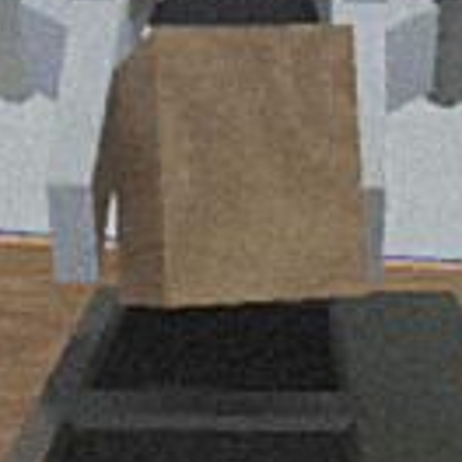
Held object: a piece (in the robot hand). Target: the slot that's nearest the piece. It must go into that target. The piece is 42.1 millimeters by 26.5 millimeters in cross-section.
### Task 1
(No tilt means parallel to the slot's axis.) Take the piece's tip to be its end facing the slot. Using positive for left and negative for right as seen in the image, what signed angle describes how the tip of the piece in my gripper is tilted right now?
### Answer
-3°

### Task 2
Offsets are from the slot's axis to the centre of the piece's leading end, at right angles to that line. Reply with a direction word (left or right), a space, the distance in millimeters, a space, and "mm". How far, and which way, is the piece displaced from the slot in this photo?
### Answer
right 1.7 mm

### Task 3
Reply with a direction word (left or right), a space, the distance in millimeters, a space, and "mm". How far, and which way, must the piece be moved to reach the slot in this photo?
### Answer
left 1.7 mm

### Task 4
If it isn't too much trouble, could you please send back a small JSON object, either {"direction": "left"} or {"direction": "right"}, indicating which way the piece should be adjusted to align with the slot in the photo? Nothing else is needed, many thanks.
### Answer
{"direction": "left"}

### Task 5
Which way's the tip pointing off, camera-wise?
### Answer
Toward the camera.
